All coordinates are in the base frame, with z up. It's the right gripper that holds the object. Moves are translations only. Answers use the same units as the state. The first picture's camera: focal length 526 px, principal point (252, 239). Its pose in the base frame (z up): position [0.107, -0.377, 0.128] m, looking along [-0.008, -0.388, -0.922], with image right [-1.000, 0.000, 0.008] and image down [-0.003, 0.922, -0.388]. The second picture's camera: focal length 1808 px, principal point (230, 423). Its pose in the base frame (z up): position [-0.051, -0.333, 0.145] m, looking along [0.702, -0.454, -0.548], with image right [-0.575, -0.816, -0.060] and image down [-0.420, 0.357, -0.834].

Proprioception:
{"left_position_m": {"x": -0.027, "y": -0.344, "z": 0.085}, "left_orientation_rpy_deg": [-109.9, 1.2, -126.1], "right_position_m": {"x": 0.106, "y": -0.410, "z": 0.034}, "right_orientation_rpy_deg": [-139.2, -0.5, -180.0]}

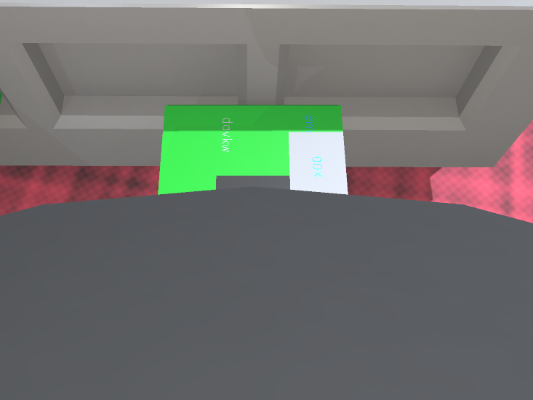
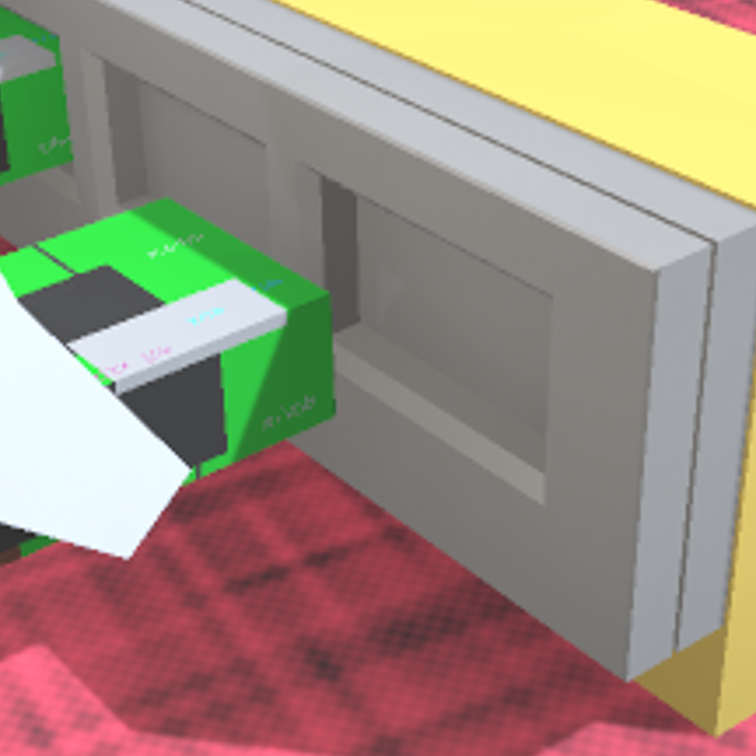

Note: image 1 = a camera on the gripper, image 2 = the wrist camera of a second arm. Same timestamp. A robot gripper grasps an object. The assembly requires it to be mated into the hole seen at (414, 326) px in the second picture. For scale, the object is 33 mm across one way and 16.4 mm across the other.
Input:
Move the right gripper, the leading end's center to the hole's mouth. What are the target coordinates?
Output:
{"x": 0.081, "y": -0.414, "z": 0.040}
